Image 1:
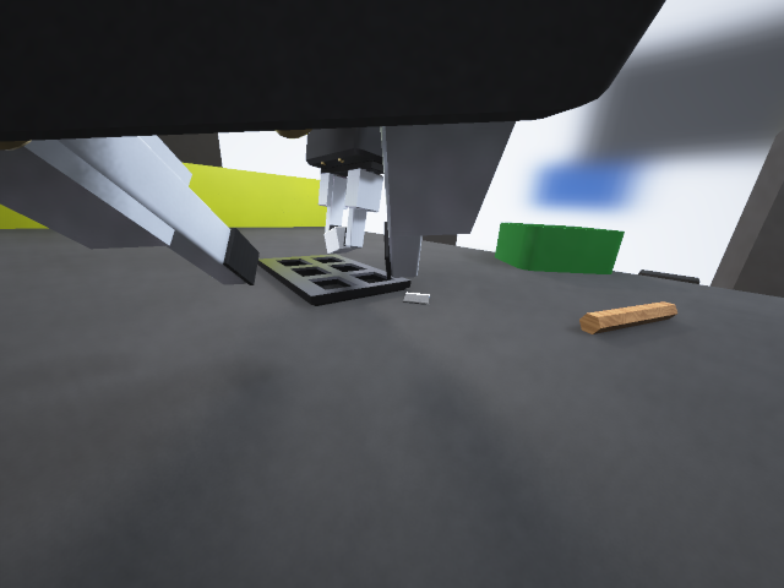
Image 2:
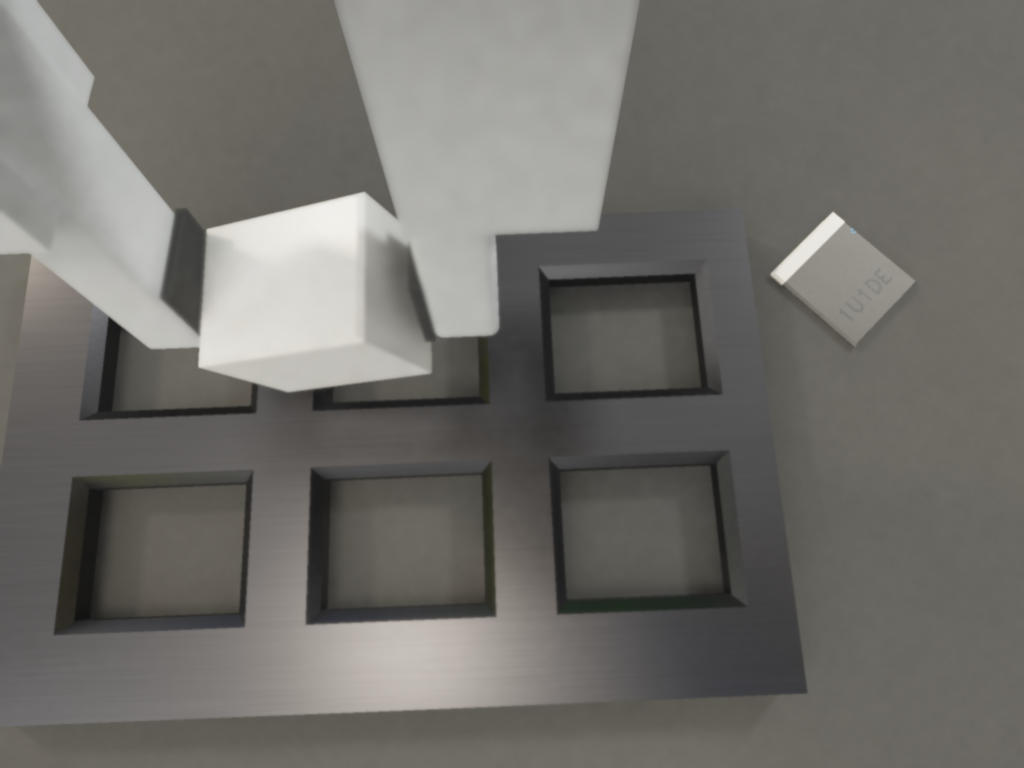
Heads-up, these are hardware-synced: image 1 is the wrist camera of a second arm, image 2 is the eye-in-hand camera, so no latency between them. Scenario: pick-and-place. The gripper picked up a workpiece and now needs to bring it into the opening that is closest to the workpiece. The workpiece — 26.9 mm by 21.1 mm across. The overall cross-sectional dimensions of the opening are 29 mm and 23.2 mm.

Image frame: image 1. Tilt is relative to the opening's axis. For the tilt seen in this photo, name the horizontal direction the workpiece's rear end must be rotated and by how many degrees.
Right, 10°
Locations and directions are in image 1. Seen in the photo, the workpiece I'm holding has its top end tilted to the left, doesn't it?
Yes
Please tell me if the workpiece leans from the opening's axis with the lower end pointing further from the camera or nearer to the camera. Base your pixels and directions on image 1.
nearer
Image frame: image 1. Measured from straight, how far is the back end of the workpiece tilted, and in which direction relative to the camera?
16°, away from the camera
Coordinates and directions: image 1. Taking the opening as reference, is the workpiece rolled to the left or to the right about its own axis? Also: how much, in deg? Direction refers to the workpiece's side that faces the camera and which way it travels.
0°
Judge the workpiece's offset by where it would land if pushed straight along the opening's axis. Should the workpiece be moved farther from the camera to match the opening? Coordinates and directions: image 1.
No
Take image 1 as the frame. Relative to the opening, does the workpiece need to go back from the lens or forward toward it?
Forward toward the lens, 2.8 mm.
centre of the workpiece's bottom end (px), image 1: (343, 251)
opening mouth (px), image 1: (347, 267)
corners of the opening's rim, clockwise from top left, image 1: (330, 265), (350, 263), (365, 269), (344, 271)
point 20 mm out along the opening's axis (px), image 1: (347, 247)
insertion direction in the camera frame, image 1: [-0.06, 0.95, 0.32]
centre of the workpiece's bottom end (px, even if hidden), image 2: (359, 322)
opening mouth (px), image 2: (401, 337)
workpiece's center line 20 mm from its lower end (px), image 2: (281, 282)
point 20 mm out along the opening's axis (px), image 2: (379, 299)
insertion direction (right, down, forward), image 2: [0.01, 0.24, 0.97]
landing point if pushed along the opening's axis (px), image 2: (378, 348)
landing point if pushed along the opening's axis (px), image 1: (343, 266)
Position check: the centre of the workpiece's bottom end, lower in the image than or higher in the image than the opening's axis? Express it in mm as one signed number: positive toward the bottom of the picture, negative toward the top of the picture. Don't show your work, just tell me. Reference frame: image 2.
2.2
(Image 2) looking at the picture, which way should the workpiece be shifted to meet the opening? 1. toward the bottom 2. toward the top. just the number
2
